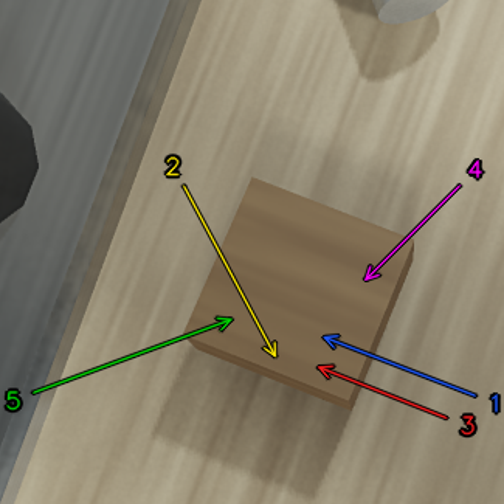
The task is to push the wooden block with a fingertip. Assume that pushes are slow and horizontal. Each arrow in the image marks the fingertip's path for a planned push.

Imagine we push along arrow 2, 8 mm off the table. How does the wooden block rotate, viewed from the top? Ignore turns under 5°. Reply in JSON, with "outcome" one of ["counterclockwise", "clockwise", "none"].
{"outcome": "counterclockwise"}
